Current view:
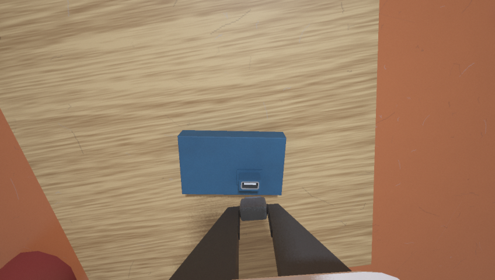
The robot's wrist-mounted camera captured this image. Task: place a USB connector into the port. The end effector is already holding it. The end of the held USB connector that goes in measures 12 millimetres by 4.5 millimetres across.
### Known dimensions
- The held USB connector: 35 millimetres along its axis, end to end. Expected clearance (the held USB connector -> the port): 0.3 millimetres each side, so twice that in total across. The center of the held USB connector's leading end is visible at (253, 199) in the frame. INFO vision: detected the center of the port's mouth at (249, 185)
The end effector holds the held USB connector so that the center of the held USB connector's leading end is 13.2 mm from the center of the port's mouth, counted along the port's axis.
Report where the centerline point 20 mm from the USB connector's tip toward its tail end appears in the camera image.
(253, 206)
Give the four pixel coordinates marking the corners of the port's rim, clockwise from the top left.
(242, 182), (258, 182), (257, 188), (242, 188)
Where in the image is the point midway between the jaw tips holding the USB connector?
(253, 207)
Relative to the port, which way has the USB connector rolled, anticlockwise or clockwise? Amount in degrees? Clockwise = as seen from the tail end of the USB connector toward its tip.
Anticlockwise, 5 degrees
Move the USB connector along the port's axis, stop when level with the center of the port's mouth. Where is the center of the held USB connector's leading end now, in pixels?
(252, 190)
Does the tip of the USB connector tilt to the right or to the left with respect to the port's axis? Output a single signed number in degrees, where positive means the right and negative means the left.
1
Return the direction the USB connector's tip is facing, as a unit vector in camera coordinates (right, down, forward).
[0.02, 0.02, 1.00]
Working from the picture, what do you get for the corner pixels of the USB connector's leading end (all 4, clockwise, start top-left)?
(244, 197), (261, 196), (261, 202), (245, 203)
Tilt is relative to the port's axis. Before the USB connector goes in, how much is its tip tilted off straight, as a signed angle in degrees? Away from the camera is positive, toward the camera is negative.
+20°
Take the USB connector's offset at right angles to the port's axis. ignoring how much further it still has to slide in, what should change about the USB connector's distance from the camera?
make it closer
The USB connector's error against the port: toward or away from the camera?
Away
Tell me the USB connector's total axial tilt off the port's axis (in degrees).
20 degrees
